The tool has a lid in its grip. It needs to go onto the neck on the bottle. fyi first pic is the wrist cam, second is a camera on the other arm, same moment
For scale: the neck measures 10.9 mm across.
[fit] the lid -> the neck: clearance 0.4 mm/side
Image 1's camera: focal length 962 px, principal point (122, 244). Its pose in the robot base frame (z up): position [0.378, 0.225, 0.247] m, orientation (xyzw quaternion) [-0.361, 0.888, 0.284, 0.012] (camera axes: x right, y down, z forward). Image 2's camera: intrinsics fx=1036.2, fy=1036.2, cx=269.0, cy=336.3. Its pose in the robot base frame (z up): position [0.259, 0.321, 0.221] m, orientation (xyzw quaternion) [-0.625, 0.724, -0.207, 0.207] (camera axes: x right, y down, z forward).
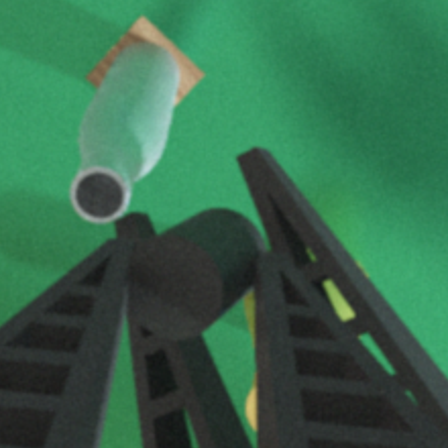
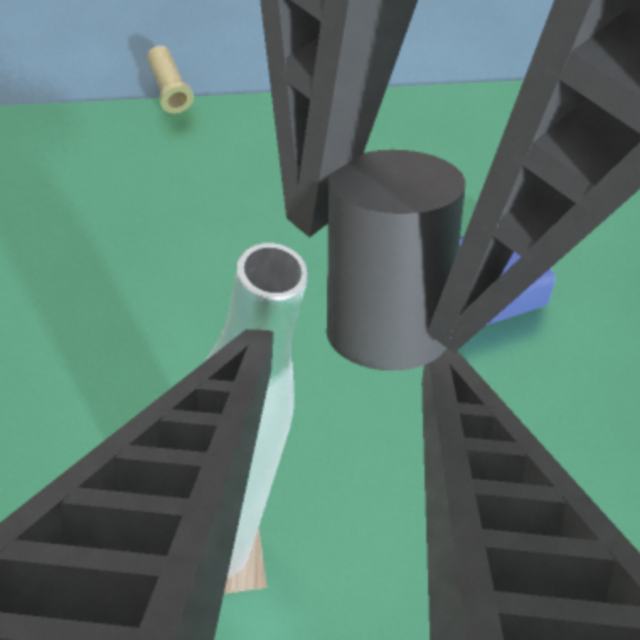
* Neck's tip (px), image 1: (99, 195)
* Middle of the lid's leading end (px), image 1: (221, 253)
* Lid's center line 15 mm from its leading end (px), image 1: (190, 275)
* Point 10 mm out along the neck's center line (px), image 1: (92, 214)
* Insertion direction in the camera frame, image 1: [0.11, -0.38, 0.92]
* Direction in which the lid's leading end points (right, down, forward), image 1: [0.42, -0.22, 0.88]
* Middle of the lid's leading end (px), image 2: (387, 334)
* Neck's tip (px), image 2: (272, 269)
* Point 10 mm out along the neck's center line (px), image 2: (283, 226)
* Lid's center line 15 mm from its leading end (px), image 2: (393, 237)
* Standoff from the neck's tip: 11.8 mm
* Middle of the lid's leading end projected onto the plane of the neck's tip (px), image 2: (368, 381)
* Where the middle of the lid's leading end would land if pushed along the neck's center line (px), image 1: (222, 228)
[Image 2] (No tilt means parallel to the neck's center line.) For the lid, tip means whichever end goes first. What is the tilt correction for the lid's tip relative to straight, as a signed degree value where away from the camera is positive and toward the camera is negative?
+16°
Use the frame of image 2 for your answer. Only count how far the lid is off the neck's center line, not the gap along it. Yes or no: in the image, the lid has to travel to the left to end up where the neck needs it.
Yes
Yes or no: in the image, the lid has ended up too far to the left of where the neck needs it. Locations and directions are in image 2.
No
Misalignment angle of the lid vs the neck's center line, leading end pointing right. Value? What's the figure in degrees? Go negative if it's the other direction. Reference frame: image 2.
13
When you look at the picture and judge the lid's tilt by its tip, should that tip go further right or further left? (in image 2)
The tip should go further left.
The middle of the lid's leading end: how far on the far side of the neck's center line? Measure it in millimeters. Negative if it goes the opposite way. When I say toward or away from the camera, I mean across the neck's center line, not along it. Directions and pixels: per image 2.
-14.6
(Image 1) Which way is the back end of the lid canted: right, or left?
It's canted left.
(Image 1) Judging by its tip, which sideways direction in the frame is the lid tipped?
Right
